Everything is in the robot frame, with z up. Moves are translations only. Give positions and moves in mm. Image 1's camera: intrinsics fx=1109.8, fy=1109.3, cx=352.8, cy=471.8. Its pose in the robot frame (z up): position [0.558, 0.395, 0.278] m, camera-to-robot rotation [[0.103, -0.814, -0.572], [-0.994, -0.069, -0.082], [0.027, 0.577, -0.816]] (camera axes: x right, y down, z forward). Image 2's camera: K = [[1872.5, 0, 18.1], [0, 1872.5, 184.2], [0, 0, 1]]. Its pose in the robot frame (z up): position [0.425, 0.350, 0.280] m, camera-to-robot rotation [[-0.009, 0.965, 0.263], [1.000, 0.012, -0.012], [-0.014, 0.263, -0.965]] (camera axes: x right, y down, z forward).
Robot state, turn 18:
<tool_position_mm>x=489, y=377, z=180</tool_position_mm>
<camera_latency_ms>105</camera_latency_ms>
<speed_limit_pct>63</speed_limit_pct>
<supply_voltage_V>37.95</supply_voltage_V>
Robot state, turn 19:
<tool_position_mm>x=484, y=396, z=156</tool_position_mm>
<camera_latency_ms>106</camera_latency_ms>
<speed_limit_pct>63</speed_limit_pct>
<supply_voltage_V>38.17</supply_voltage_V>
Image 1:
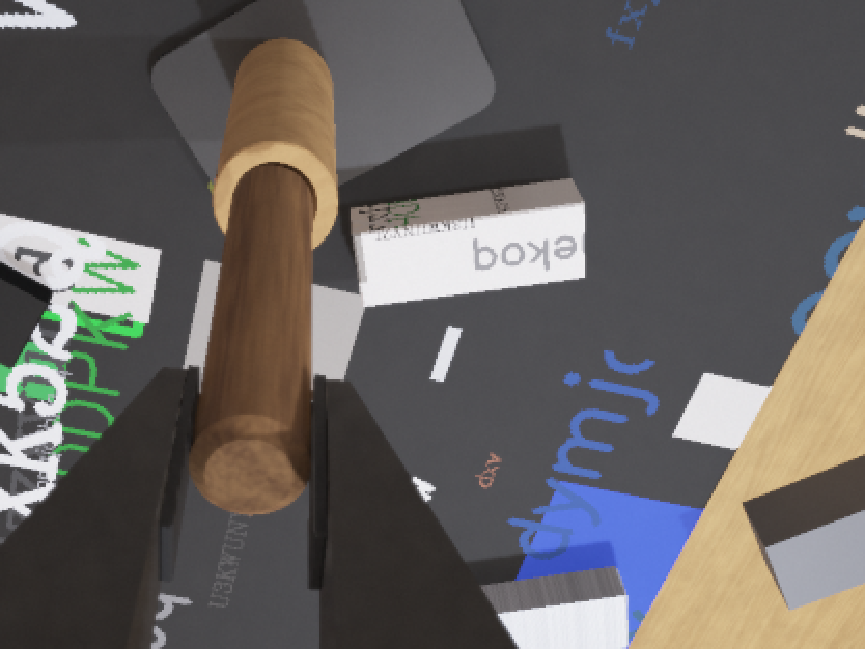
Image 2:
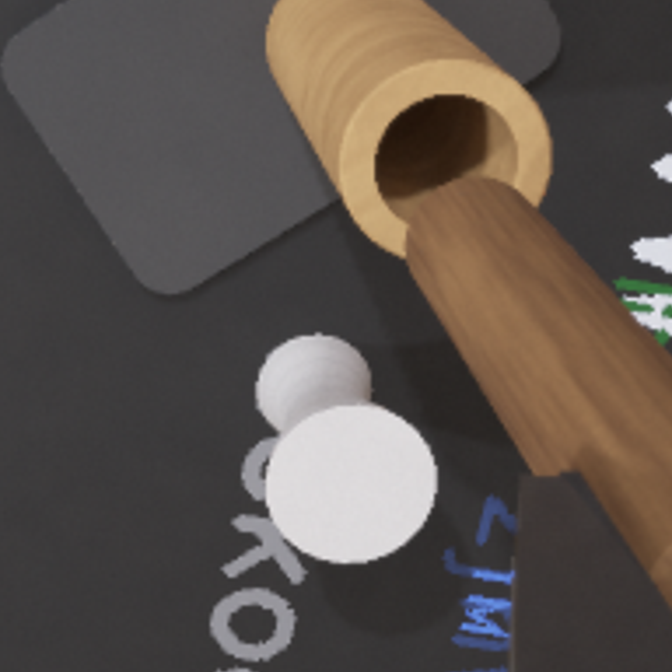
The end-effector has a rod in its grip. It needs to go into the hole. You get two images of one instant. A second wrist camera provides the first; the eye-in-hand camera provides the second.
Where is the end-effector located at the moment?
x=484, y=396, z=156
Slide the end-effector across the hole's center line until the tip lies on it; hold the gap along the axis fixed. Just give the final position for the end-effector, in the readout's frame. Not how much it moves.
x=479, y=396, z=156
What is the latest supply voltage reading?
38.17 V
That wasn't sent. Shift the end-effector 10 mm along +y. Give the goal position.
x=484, y=406, z=156
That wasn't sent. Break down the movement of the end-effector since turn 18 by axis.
x=-5, y=19, z=-24
